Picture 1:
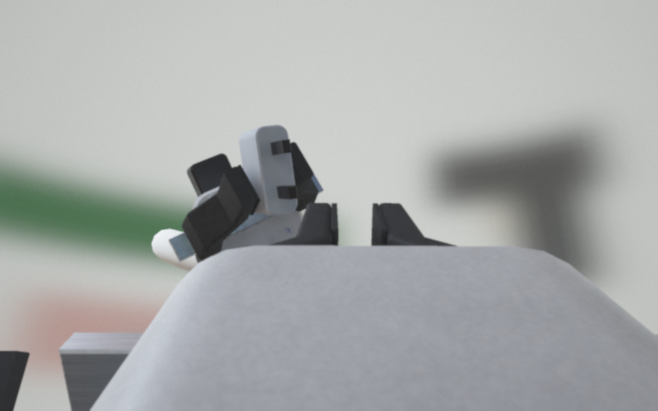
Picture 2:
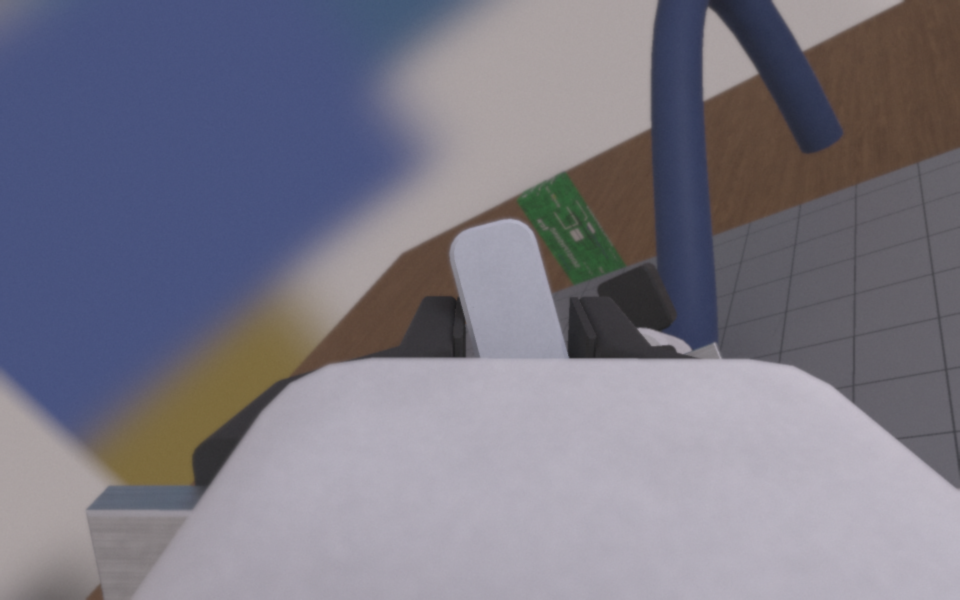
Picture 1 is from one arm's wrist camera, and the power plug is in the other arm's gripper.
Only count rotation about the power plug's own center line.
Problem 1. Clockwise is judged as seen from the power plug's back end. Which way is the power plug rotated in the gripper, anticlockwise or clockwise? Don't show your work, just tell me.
anticlockwise

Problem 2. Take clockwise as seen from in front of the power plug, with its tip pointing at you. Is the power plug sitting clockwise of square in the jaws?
yes

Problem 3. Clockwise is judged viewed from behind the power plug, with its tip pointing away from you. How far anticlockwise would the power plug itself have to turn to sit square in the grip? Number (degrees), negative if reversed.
-15.0

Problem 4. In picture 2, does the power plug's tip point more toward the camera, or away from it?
away
